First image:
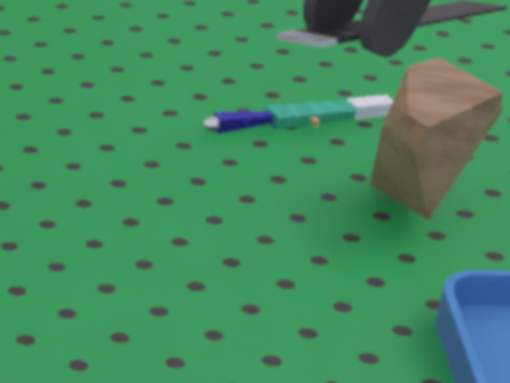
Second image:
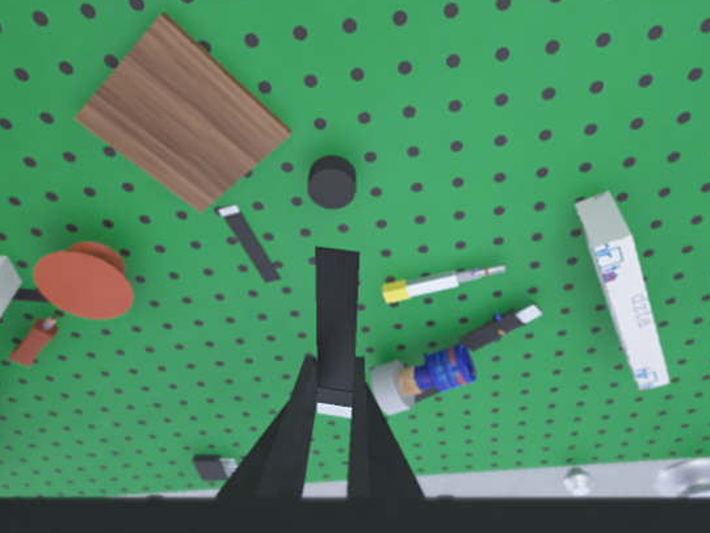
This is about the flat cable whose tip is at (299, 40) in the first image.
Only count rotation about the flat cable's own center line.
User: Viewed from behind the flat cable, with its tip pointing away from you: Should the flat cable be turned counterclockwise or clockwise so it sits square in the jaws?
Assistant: Counterclockwise

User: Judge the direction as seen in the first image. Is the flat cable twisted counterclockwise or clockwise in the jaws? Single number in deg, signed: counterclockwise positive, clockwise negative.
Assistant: 9.4

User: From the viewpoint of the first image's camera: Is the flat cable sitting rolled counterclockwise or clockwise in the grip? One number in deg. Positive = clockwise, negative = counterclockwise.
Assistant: -9.4

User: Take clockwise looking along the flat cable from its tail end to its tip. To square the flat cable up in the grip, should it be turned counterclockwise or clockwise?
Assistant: Counterclockwise
